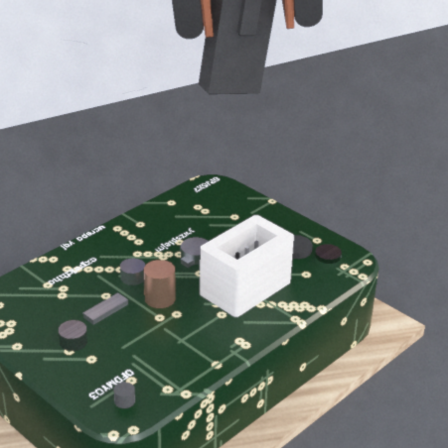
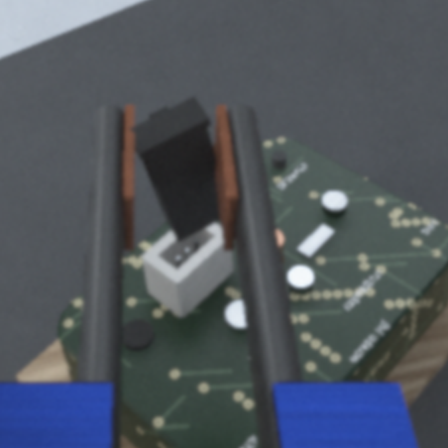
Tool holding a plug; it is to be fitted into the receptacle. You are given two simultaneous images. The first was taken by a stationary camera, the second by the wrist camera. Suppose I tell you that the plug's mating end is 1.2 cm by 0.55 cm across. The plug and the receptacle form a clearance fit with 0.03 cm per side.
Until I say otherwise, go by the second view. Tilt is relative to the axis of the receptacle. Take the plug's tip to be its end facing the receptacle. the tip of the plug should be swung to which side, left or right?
left

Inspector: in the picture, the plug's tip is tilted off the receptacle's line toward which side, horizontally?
Right

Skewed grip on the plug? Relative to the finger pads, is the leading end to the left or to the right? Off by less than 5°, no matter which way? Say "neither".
Right

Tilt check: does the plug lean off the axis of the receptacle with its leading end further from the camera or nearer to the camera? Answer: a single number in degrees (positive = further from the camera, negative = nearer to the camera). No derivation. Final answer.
6

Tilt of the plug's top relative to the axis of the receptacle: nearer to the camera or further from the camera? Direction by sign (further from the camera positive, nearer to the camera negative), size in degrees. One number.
-6

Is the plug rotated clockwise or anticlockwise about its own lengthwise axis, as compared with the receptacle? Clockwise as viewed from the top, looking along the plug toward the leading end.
Clockwise

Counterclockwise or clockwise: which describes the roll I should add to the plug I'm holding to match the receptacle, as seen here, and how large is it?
Counterclockwise, 22°.

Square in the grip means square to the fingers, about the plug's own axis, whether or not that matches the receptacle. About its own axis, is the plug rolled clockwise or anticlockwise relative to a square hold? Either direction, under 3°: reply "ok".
Anticlockwise

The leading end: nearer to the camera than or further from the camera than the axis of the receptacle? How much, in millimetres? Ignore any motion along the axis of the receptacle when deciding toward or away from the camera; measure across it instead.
Nearer, 16.7 mm

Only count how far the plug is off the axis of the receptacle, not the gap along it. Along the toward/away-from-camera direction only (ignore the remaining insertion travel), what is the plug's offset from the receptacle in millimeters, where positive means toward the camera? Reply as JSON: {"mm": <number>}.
{"mm": 16.7}
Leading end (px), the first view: (228, 89)
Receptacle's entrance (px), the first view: (247, 241)
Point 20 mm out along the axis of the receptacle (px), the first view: (250, 161)
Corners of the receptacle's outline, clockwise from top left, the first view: (216, 247), (256, 223), (278, 235), (237, 260)
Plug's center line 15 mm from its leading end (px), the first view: (240, 20)
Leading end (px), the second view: (200, 218)
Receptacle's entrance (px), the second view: (186, 245)
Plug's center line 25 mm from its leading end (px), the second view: (172, 138)
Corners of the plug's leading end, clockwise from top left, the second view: (166, 222), (221, 194), (234, 214), (178, 243)
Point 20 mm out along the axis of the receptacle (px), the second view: (179, 184)
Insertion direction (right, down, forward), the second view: [0.11, 0.77, 0.63]
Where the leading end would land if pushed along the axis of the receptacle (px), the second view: (209, 305)
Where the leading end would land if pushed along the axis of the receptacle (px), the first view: (225, 199)
